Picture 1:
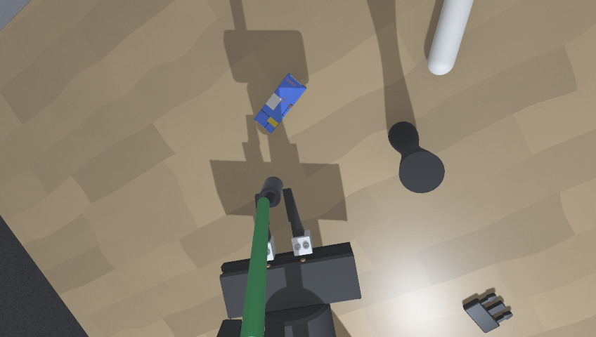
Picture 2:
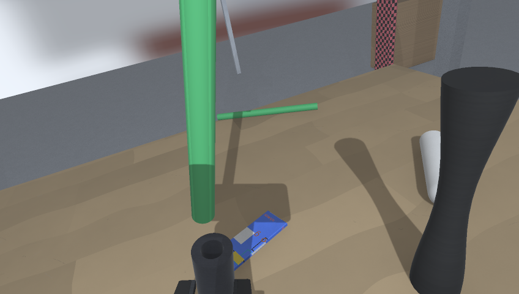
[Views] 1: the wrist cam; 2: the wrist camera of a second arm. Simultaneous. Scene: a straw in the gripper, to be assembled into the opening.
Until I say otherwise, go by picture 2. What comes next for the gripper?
Tilt the straw's back end 4 deg left and 3 deg away from the camera, pivoting on its tip. Move the straw 2 mm right and 3 mm towards the camera. Then push it straight in.
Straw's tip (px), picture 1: (263, 202)
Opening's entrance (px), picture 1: (269, 197)
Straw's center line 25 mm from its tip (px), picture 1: (262, 215)
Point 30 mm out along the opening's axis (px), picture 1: (266, 210)
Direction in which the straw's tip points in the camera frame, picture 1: [-0.06, -0.28, 0.96]
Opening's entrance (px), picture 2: (212, 249)
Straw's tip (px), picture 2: (203, 214)
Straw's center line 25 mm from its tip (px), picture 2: (202, 170)
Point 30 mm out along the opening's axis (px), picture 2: (206, 201)
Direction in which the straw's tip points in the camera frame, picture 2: [-0.09, 0.81, 0.58]
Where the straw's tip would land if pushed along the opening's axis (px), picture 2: (207, 244)
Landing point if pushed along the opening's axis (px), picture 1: (266, 195)
